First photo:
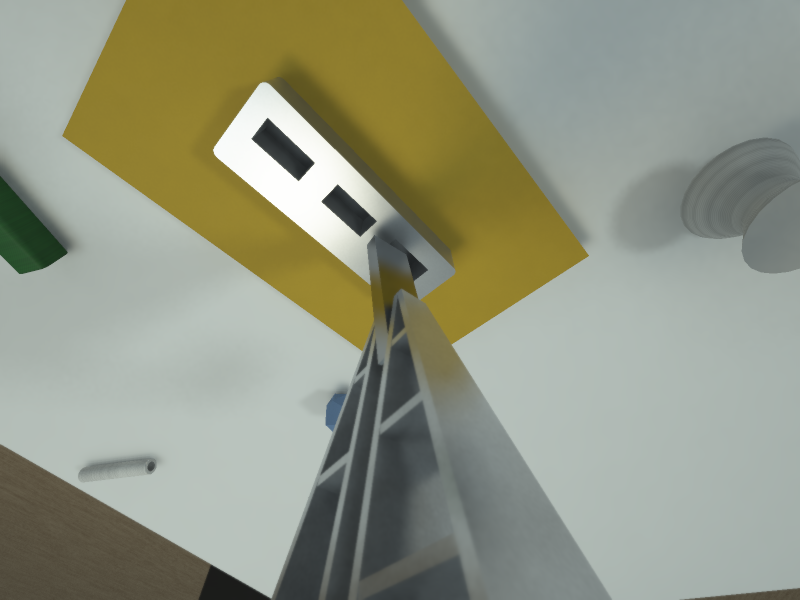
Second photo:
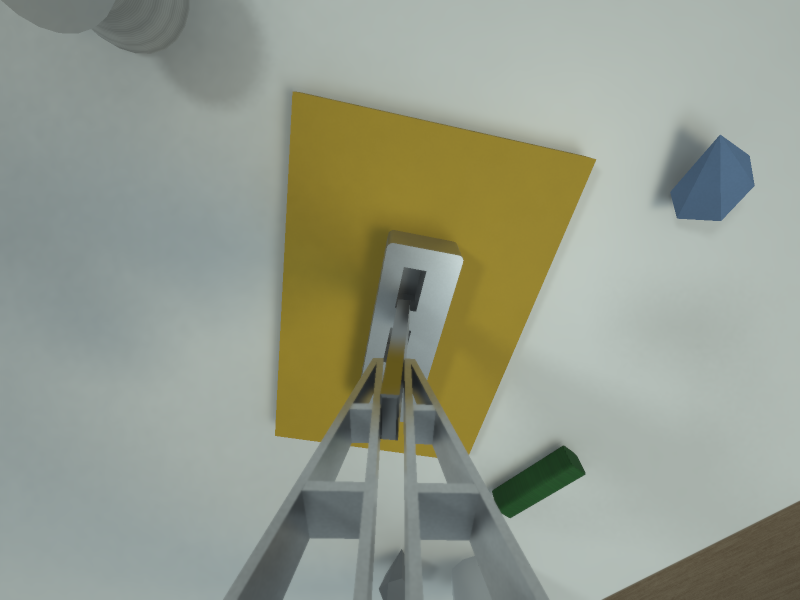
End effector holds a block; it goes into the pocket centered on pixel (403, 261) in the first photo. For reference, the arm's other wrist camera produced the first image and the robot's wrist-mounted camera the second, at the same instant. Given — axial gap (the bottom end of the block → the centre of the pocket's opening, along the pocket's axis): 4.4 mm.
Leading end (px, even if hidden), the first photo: (386, 249)
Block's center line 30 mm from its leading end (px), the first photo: (394, 289)
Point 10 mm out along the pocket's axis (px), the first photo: (404, 273)
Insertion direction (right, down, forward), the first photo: [0.00, -0.59, 0.81]
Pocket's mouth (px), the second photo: (410, 290)
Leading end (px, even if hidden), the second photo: (403, 315)
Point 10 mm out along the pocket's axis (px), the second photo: (410, 300)
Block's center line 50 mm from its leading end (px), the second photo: (394, 380)
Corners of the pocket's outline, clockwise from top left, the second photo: (403, 266), (426, 271), (416, 311), (394, 308)
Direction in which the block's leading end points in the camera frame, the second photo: [0.07, -0.39, 0.92]
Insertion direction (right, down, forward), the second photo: [0.00, -0.48, 0.88]
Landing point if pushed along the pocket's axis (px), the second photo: (403, 310)
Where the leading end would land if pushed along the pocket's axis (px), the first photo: (387, 244)

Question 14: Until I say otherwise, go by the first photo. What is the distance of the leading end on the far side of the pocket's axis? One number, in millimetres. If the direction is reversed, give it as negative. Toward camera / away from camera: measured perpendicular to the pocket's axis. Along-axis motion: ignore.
-8

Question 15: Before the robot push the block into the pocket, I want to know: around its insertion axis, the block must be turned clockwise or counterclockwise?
Clockwise

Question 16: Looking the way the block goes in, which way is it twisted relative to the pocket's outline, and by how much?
Counterclockwise, 10°

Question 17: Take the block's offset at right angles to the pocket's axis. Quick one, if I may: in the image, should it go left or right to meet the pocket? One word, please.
right

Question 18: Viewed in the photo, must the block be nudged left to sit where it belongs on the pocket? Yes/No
No

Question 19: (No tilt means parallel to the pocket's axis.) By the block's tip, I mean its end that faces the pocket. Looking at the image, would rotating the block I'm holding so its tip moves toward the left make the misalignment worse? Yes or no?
Yes
